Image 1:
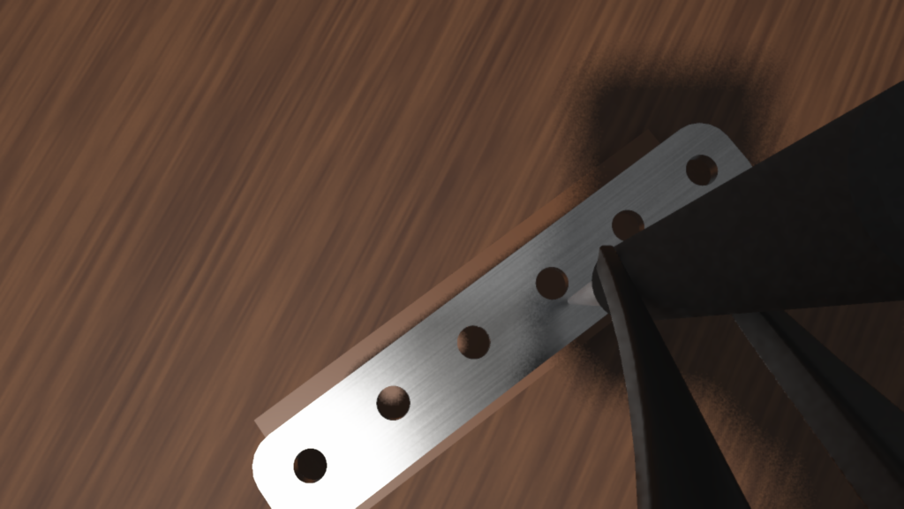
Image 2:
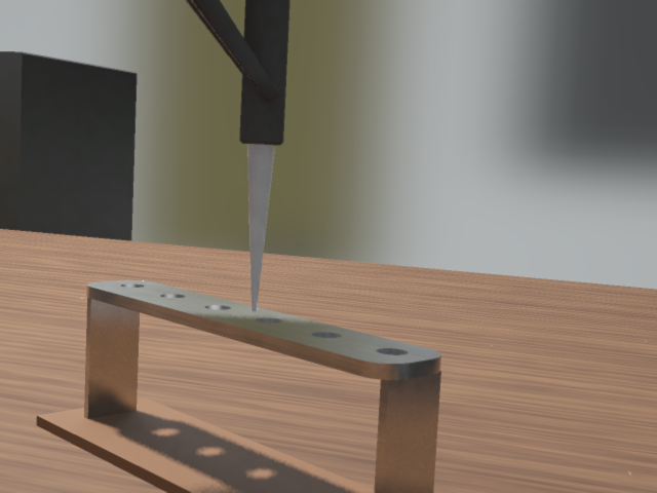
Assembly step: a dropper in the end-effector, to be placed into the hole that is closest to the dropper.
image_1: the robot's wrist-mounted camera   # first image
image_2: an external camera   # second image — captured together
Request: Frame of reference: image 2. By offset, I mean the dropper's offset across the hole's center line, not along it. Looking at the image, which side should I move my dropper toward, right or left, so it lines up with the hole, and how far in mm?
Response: Right, 5.1 mm
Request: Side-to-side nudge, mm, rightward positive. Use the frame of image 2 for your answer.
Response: 5.1 mm
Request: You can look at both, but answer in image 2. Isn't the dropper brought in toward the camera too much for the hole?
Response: Yes
